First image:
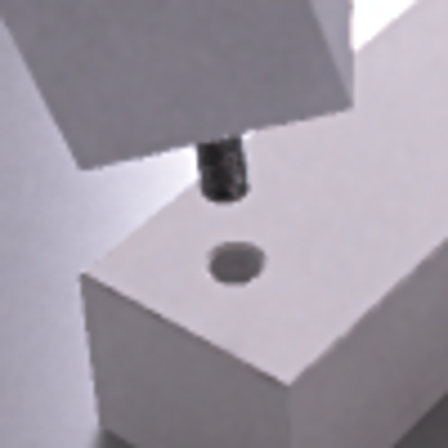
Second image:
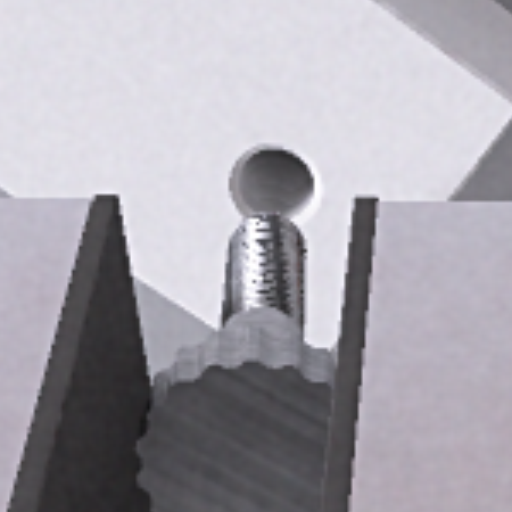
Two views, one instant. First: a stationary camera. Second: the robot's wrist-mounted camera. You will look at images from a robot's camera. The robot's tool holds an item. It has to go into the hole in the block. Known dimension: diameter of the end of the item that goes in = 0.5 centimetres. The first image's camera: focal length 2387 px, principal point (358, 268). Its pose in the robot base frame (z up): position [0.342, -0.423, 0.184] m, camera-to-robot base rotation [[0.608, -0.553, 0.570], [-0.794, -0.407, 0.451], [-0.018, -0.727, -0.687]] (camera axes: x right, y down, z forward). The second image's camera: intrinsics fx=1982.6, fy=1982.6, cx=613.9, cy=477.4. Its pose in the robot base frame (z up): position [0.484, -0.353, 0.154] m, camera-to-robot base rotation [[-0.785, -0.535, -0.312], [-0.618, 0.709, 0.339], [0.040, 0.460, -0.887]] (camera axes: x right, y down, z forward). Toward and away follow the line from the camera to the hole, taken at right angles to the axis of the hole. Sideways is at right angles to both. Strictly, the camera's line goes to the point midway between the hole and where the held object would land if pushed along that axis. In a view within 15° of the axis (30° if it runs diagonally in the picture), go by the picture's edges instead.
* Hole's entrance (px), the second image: (275, 187)
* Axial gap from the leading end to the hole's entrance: 11 mm

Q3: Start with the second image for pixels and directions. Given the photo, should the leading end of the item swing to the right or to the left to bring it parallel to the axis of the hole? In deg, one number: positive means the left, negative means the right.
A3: -5

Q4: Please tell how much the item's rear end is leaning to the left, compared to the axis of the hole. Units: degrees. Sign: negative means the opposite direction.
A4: -5

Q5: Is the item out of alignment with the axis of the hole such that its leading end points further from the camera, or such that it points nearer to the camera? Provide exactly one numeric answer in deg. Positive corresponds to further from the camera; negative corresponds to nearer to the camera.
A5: 0

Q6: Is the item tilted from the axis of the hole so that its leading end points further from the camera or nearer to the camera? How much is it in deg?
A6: 0 degrees
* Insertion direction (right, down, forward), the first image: [0.02, 0.73, 0.69]

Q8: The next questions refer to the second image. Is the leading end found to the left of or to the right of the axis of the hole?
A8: Right
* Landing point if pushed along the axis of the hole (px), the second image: (285, 191)
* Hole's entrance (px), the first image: (235, 263)
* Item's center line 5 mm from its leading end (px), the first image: (221, 150)
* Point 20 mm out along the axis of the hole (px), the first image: (223, 107)
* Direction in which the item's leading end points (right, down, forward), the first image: [0.05, 0.66, 0.75]
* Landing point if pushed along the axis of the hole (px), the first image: (232, 267)
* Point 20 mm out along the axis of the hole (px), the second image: (238, 296)
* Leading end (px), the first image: (226, 186)
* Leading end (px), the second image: (267, 246)
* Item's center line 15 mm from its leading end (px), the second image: (261, 345)

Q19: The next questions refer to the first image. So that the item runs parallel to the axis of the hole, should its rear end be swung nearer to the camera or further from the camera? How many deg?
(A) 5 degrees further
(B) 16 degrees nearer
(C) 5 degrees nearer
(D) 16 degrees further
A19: A
